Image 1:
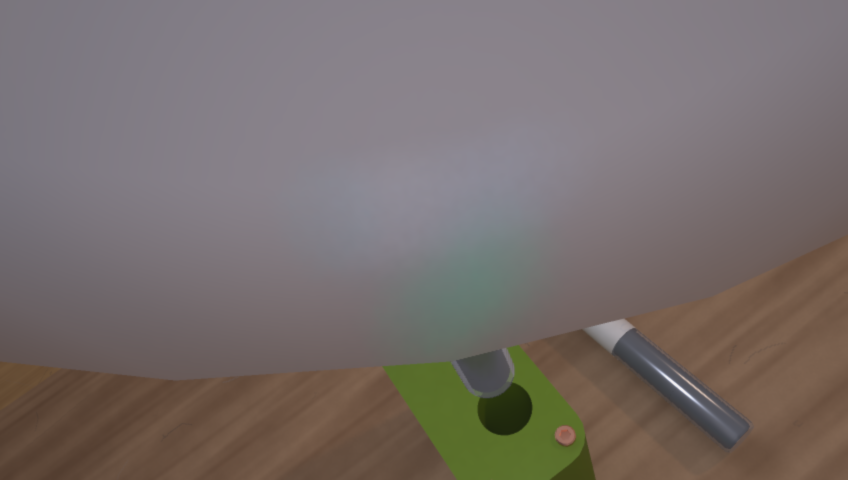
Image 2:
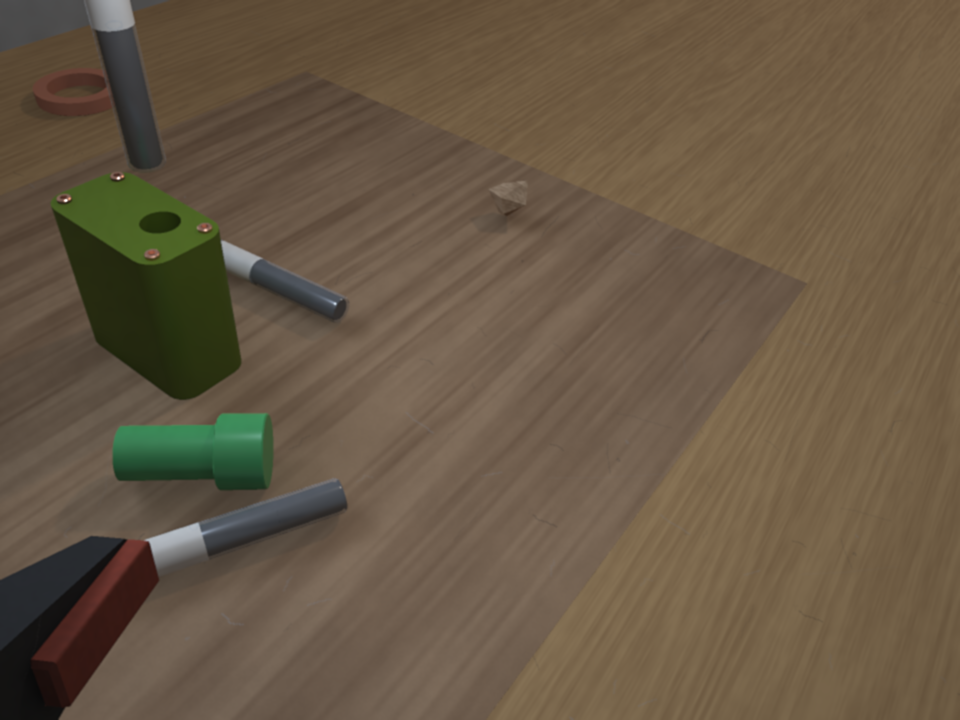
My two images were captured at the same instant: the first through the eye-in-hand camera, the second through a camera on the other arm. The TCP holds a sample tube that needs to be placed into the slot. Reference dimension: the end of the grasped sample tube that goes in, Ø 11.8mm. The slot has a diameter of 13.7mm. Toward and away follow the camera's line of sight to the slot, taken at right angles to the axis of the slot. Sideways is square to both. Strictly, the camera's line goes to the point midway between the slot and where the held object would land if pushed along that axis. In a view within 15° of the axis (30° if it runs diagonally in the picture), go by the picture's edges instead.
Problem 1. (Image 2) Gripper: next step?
It's lined up and straight, so push it straight in.
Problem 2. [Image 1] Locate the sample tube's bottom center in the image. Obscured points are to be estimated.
(488, 373)
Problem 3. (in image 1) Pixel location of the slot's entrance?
(504, 407)
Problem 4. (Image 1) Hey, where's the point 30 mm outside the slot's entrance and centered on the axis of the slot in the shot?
(480, 360)
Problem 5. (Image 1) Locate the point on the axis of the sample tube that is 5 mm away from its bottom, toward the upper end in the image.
(484, 364)
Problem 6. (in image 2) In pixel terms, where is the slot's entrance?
(160, 222)
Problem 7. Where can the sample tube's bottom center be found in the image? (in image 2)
(147, 164)
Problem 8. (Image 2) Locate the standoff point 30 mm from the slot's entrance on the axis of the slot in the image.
(141, 142)
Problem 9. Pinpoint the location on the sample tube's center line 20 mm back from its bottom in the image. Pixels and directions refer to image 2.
(133, 106)
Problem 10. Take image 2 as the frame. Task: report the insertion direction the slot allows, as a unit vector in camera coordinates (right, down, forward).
[-0.07, 0.73, 0.68]
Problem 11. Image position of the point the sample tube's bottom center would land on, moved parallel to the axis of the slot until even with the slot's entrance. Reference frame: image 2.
(160, 221)
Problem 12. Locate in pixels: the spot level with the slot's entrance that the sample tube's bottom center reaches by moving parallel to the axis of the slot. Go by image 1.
(505, 407)
